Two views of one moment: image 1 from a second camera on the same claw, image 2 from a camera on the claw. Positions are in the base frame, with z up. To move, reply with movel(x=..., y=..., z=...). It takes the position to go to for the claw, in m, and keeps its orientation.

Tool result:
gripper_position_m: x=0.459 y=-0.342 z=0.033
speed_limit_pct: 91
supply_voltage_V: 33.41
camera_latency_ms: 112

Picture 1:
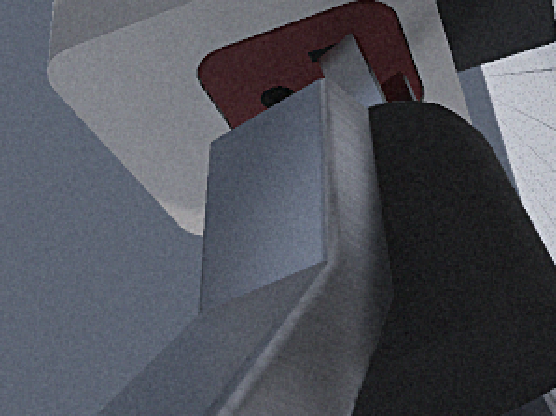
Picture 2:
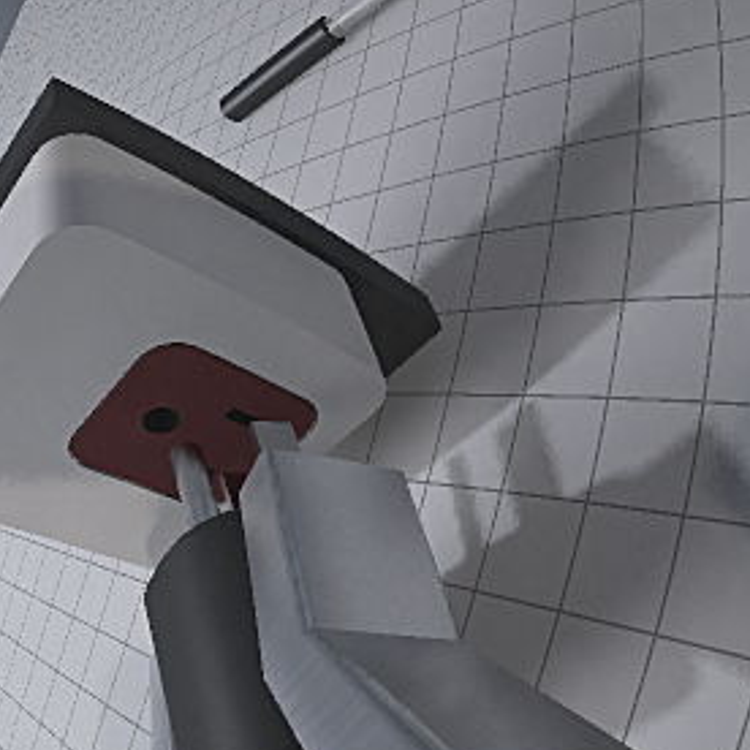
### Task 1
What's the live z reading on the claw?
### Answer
0.033

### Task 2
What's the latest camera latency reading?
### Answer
112 ms
